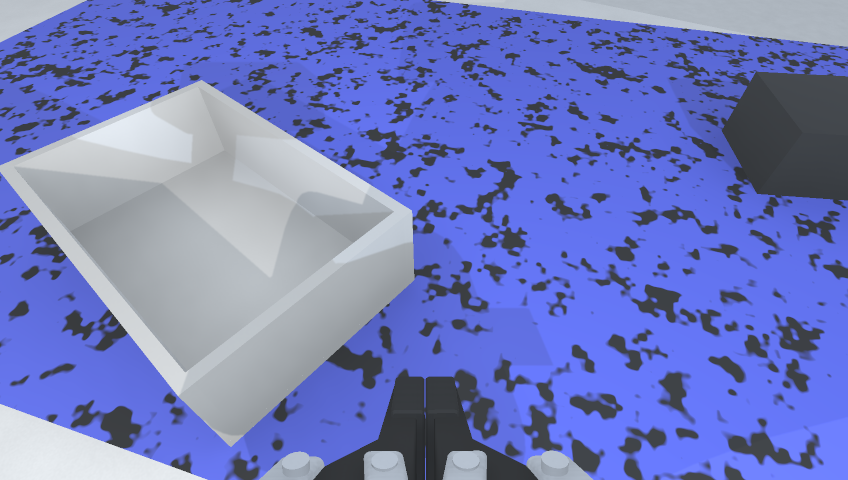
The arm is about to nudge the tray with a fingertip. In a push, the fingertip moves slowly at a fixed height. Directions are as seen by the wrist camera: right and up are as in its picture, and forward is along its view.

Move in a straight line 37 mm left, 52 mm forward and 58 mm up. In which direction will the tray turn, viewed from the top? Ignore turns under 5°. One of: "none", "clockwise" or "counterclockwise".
counterclockwise

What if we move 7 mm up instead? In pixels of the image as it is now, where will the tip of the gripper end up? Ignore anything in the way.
(425, 393)

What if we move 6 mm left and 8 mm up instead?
(401, 388)
